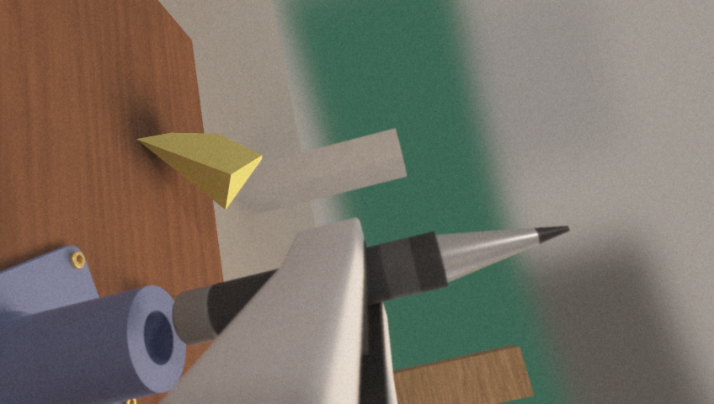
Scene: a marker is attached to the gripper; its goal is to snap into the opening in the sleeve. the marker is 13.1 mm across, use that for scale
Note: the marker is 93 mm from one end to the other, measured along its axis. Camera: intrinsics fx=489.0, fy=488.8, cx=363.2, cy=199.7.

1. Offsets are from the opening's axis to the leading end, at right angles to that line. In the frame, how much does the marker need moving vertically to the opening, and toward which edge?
2.9 mm, toward the bottom edge
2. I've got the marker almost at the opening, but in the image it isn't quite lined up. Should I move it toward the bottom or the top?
bottom
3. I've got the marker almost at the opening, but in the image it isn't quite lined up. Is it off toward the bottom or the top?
top
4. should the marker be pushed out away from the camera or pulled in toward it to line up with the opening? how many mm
pushed out away from the camera, 4.5 mm
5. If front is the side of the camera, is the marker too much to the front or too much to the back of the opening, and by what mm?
Too much to the front, 4.5 mm.
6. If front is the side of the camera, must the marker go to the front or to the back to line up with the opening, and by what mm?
To the back, 4.5 mm.
